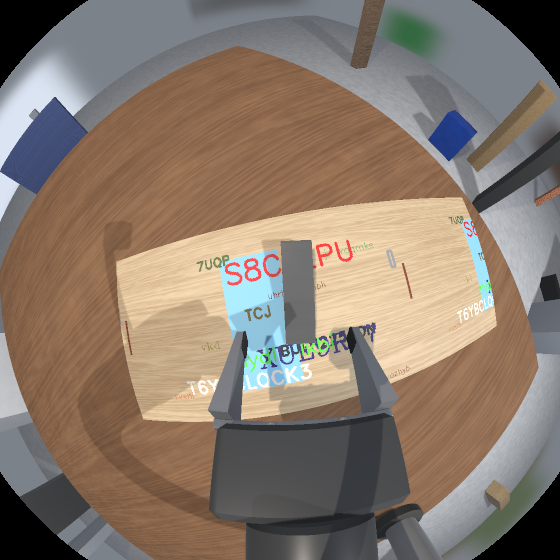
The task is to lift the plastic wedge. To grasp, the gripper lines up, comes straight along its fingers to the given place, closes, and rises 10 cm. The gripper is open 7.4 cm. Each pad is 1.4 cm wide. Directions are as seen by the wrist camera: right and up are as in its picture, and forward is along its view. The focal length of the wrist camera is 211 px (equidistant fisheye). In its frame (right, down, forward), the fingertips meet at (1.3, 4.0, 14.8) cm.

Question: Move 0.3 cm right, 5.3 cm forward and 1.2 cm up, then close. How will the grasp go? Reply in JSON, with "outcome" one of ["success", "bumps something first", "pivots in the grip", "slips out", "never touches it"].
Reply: {"outcome": "success"}
